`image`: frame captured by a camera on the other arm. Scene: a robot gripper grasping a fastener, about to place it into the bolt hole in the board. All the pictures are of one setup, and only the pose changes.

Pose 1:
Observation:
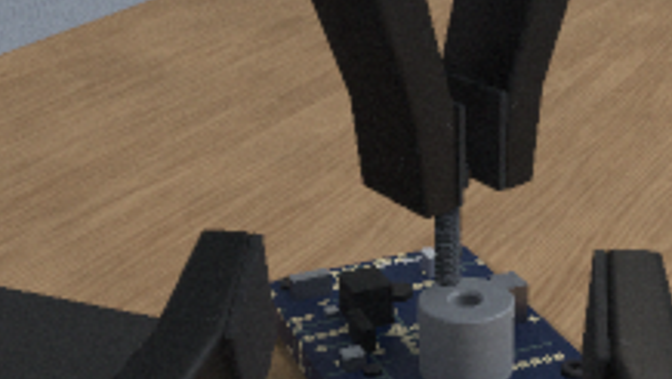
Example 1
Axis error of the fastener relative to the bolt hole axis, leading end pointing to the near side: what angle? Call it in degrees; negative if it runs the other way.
-2
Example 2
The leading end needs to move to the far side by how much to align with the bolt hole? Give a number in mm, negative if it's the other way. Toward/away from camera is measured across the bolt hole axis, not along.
-2.9
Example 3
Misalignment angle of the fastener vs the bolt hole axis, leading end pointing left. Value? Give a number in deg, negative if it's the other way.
0
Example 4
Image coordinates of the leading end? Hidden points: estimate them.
(448, 281)
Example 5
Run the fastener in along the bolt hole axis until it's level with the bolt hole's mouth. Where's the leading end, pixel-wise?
(448, 290)

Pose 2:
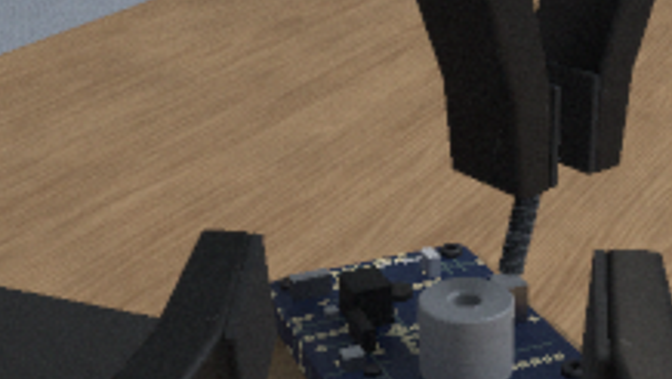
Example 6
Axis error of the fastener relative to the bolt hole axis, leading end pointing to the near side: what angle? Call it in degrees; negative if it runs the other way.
10
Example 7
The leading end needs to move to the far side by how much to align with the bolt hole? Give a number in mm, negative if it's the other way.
-3.7
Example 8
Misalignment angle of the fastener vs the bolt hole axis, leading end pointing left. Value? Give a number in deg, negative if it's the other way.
12
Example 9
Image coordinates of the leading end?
(509, 272)
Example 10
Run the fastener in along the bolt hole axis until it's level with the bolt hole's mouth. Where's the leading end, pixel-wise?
(509, 289)

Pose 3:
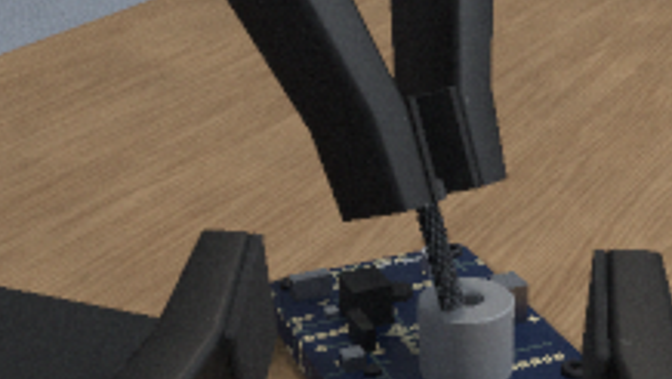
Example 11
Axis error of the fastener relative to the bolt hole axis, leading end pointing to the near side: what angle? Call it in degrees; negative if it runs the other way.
19
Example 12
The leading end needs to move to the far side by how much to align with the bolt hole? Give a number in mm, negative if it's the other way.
6.1
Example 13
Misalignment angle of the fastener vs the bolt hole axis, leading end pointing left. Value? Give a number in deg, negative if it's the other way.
-14
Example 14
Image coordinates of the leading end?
(453, 309)
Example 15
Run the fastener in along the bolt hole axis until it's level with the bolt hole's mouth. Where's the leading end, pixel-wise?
(453, 314)
